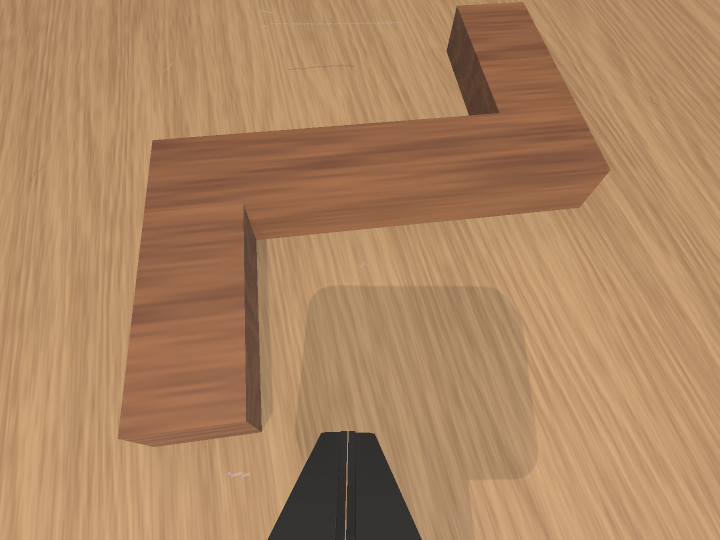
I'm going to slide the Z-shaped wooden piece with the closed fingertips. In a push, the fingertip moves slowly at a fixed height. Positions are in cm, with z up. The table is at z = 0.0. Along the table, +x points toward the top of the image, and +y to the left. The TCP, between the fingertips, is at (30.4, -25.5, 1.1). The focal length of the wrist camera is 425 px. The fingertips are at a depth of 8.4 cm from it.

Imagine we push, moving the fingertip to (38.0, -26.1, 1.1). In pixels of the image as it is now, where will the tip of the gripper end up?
(374, 153)

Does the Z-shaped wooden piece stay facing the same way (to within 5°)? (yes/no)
yes

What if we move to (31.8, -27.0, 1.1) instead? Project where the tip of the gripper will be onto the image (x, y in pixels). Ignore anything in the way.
(421, 373)

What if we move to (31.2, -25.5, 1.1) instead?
(348, 402)
